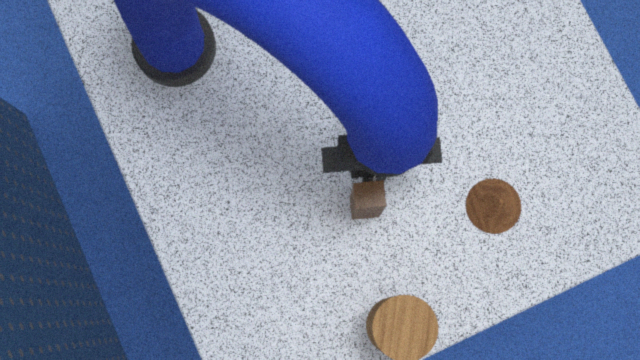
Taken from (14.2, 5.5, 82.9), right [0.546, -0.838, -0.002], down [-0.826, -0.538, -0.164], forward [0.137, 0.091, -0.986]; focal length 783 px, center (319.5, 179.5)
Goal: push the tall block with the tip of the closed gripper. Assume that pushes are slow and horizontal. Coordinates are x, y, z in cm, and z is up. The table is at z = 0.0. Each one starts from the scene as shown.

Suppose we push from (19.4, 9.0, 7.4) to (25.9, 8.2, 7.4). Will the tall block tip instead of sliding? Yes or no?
Yes

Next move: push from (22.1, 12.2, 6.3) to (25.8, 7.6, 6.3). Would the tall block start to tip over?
Yes.
